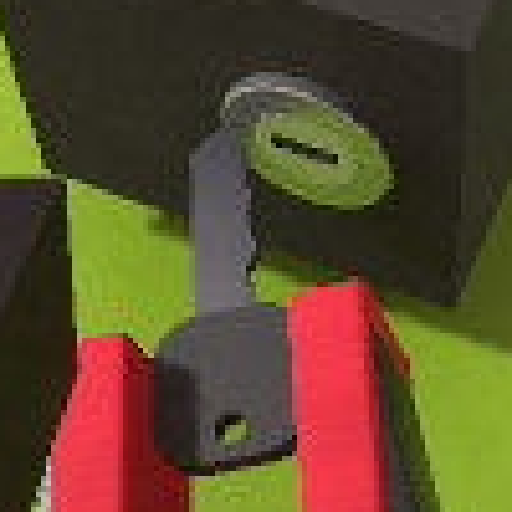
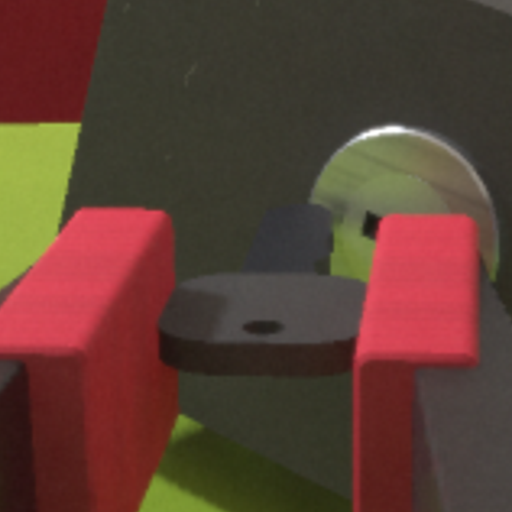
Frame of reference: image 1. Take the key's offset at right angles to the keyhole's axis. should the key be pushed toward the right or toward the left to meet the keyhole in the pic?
toward the right

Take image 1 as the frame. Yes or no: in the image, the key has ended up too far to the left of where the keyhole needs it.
Yes

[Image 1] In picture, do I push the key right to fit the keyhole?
Yes

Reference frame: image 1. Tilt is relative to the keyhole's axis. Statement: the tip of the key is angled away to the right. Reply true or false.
false

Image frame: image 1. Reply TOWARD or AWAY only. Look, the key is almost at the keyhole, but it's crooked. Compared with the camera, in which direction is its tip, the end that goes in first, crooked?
AWAY

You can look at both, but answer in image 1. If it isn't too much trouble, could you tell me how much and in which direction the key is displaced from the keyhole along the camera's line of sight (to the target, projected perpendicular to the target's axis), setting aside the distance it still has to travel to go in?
5 mm away from the camera

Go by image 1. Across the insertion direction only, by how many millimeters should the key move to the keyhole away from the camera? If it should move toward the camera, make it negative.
-5 mm

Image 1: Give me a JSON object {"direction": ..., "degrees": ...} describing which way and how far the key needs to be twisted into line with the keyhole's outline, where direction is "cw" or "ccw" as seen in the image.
{"direction": "cw", "degrees": 14.9}

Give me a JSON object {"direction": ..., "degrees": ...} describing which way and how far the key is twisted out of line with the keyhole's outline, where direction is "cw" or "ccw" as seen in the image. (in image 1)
{"direction": "ccw", "degrees": 14.9}
